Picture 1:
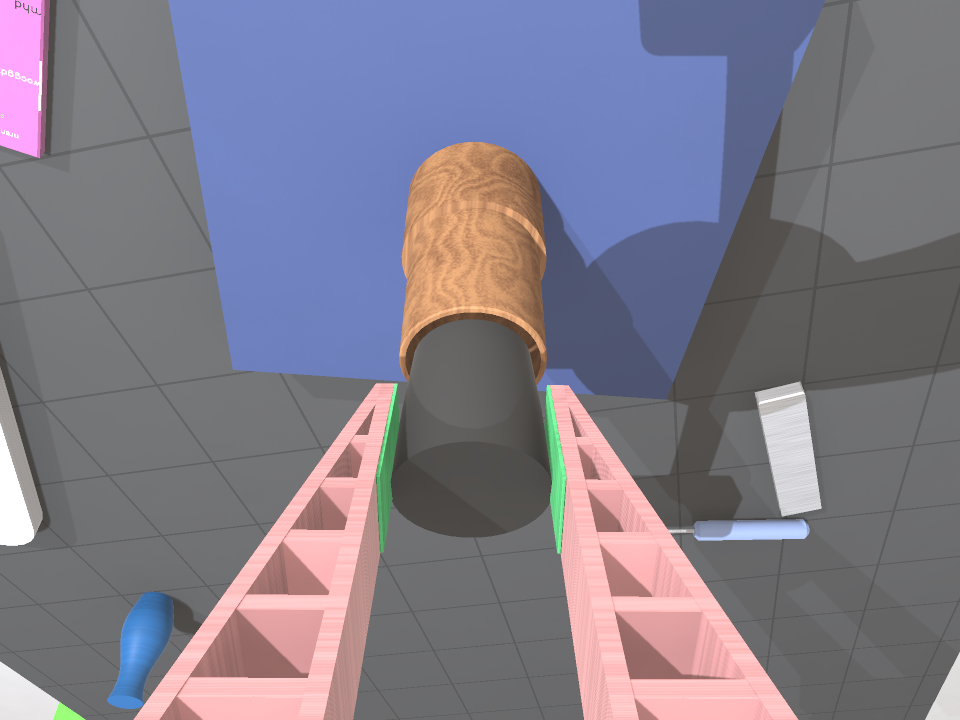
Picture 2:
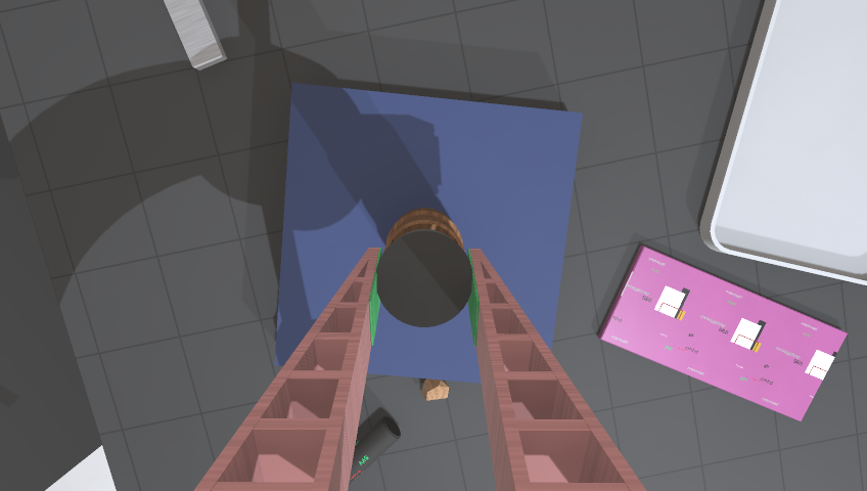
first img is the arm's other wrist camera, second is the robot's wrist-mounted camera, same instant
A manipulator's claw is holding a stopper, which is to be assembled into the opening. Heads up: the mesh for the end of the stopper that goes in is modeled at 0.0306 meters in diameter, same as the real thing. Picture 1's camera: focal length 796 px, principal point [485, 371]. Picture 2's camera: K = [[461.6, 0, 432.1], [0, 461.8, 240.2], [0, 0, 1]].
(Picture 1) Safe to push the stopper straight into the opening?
Yes. It's lined up and straight, so guide it straight in.
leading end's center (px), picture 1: [472, 362]
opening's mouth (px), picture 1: [473, 363]
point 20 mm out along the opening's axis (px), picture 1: [472, 429]
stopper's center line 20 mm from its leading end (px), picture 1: [471, 429]
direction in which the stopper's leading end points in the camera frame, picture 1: [-0.01, -0.72, 0.70]
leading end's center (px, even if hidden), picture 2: [424, 262]
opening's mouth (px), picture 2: [424, 261]
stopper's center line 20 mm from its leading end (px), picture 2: [424, 270]
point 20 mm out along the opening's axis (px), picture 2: [424, 270]
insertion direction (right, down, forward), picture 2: [-0.02, -0.11, 0.99]
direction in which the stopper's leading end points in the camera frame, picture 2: [-0.01, -0.11, 0.99]
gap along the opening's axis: 0.2 mm
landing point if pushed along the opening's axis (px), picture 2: [424, 262]
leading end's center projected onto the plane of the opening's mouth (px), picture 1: [472, 362]
